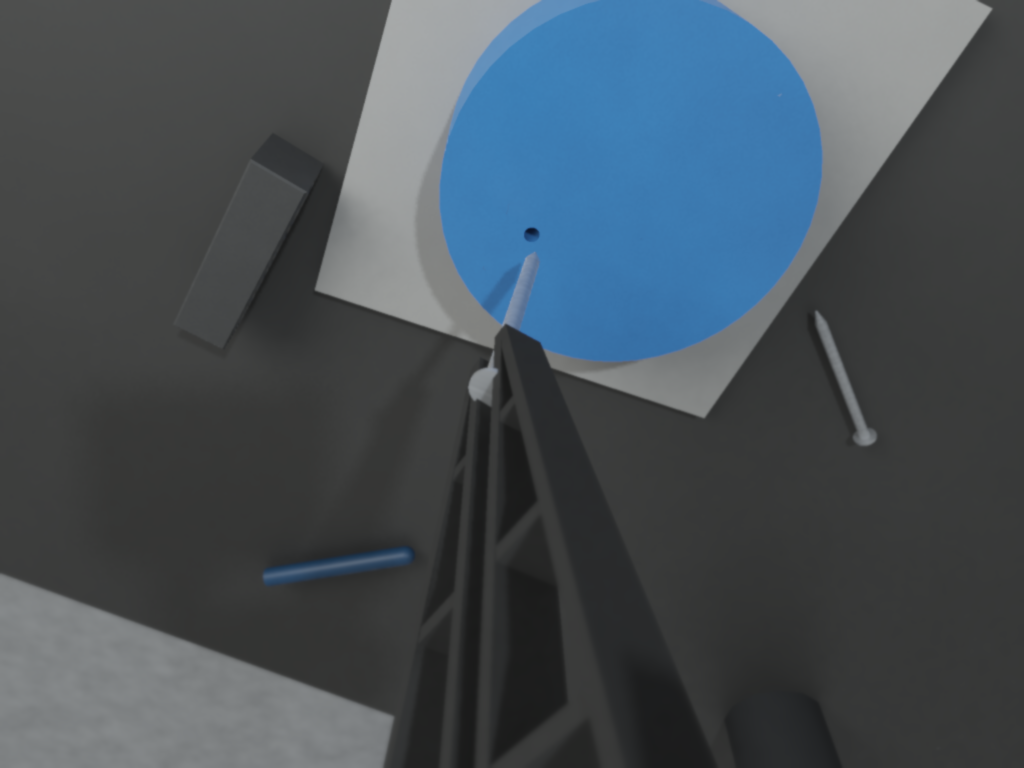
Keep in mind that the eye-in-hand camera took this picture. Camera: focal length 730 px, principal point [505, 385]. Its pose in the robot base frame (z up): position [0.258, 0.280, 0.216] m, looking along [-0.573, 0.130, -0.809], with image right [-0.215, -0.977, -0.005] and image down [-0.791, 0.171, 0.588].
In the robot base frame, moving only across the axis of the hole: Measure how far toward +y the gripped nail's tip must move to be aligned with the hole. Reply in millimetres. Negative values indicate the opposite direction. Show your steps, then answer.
Move to the right ≈ -0.6 mm, along [-0.14, -0.99, 0.00]
Move away from the viewer ≈ 0.0 mm, along [-0.99, 0.14, 0.00]
y: -0.6 × -0.99 + 0.0 × 0.14 = 0.6 mm
Answer: 0.6
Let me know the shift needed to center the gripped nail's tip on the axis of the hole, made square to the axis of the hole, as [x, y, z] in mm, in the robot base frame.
[0.1, 0.6, 0.0]
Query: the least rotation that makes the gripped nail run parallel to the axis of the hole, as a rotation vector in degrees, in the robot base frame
[8, -5, 0]
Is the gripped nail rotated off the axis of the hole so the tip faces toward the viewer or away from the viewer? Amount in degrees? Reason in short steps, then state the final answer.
Tip at [535, 252]
50 mm back along its center line: [502, 352]
If it were straight, that would be at [542, 365]
The difference has a component of 13.5 px toward the viewer
At about 4.25 px/mm, that's 13.5 / 4.25 = 3.2 mm
Its tail end leans asin(3.2 / 50) = 4° that way, so its tip points away from the viewer
Answer: Away, 4°
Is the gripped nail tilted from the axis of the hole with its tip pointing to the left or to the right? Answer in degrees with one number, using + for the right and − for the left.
9
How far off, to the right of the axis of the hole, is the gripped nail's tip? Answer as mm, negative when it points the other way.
0.6
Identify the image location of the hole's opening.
[531, 234]
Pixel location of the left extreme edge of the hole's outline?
[523, 235]
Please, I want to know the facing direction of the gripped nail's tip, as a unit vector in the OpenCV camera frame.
[0.16, -0.54, 0.83]
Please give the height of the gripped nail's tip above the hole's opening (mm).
10.8 mm
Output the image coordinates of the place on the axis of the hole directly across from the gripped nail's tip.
[532, 252]
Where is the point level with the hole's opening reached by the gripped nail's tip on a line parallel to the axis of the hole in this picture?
[534, 234]
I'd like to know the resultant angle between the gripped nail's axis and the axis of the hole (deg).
9°
